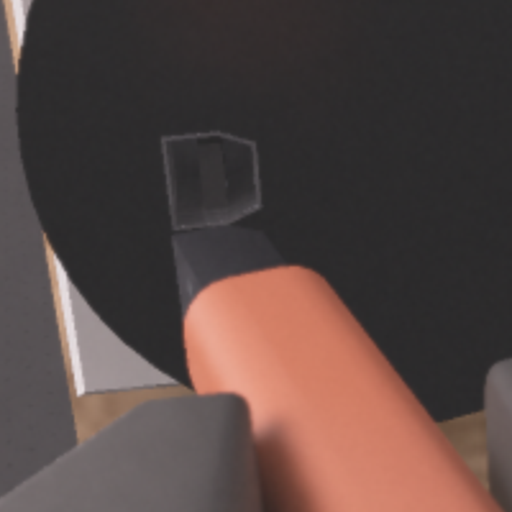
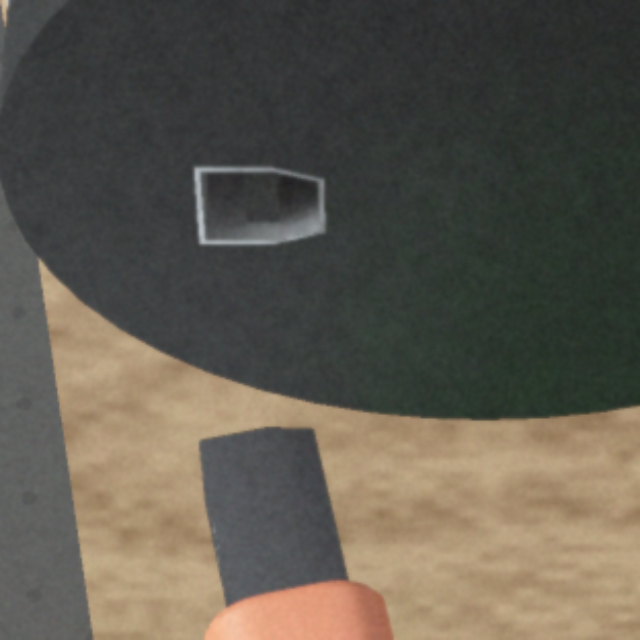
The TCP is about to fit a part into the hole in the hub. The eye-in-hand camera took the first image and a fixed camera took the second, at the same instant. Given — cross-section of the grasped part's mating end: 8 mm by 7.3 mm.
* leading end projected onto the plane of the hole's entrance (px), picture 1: [216, 185]
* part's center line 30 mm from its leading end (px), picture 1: [335, 455]

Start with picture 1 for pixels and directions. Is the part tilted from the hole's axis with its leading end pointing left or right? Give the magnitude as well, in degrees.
left, 12.1 degrees

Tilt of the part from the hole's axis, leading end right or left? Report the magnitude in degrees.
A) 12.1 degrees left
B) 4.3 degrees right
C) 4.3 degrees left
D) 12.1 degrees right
A
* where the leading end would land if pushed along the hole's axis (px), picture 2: [264, 210]
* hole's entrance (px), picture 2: [260, 205]

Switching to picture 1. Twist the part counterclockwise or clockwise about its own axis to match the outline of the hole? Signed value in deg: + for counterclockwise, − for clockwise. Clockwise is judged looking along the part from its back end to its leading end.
-0.6
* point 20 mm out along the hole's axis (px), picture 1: [218, 271]
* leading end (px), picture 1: [221, 271]
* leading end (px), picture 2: [257, 458]

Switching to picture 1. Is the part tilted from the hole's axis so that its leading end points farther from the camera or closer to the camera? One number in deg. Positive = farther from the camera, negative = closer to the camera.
1.0

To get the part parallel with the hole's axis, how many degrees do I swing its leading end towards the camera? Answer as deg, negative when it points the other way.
1.0
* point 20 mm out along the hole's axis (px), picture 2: [253, 470]
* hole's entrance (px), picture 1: [212, 179]
